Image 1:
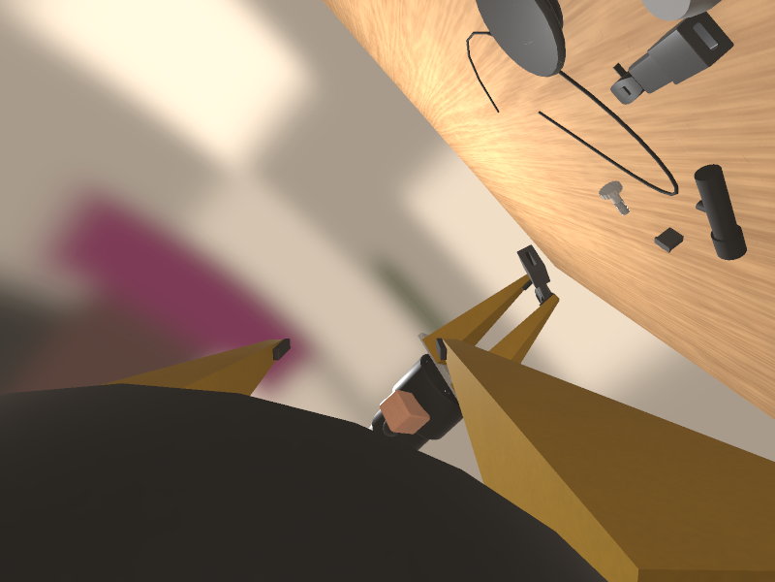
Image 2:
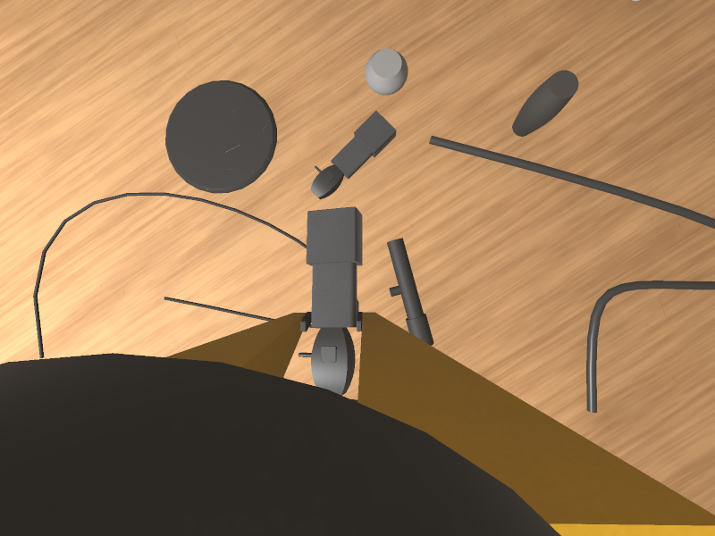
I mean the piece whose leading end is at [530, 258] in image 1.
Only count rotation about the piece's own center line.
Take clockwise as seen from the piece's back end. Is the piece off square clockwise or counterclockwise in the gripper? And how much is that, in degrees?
Counterclockwise, 14°
